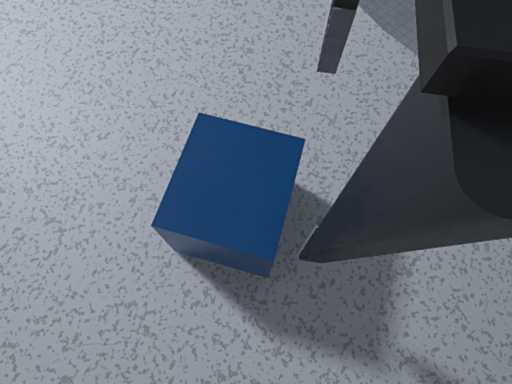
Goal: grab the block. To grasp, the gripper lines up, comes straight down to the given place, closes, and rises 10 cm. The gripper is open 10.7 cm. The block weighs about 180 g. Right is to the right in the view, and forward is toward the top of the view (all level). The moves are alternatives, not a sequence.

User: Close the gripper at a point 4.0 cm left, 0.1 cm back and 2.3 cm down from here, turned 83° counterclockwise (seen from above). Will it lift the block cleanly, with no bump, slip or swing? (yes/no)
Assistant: yes

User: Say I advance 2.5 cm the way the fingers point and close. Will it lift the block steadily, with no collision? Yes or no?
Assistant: No

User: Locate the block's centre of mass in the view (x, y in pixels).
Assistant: [235, 199]

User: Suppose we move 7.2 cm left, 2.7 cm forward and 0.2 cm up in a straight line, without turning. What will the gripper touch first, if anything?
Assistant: The block

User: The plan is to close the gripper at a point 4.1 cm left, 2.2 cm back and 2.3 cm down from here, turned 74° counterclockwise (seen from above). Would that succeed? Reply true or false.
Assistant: true

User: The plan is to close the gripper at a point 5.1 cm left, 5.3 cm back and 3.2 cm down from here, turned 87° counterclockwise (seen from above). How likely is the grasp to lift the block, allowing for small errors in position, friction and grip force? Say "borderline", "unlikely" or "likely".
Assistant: borderline

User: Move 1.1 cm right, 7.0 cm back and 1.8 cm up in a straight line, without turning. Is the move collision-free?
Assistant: Yes.

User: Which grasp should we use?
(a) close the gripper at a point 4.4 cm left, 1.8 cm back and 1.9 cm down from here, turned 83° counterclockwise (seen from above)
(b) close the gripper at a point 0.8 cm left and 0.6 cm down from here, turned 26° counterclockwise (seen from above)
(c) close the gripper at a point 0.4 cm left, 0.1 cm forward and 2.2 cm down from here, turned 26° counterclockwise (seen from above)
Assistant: (a)

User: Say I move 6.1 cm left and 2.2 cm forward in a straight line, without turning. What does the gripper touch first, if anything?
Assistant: The block

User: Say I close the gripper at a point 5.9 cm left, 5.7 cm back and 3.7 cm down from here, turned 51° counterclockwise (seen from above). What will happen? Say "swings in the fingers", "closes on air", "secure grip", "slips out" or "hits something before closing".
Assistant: slips out

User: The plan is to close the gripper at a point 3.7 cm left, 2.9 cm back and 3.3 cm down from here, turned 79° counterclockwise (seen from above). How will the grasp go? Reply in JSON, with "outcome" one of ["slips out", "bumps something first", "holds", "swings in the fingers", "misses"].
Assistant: {"outcome": "holds"}

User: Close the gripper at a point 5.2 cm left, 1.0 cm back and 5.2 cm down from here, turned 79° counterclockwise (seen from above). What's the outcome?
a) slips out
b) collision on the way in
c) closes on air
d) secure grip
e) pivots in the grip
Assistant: b

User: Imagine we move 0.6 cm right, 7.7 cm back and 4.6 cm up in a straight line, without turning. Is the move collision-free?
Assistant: Yes

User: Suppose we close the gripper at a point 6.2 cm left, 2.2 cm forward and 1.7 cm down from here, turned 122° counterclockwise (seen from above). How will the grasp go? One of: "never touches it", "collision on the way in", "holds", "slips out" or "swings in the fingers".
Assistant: slips out
